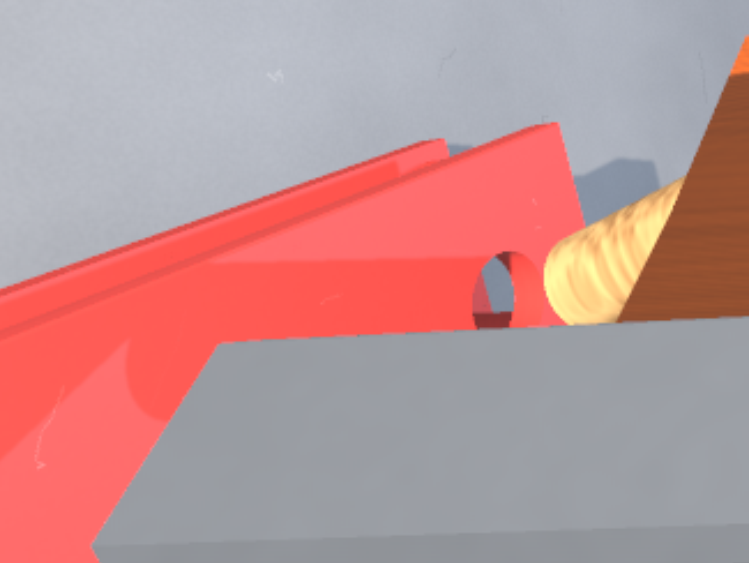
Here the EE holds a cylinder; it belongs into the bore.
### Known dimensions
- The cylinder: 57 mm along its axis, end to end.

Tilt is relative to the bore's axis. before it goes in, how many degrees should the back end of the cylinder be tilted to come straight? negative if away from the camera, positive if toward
-14.5°

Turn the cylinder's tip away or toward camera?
toward

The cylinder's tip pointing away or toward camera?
away

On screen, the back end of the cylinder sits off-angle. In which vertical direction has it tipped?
Up

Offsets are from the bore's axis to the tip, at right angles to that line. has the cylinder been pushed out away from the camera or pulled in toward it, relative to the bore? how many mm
pushed out away from the camera, 3.2 mm

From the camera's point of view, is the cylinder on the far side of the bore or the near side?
The far side

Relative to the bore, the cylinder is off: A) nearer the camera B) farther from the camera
B

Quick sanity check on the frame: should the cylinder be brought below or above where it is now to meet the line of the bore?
Below

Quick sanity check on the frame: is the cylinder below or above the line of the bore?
Above
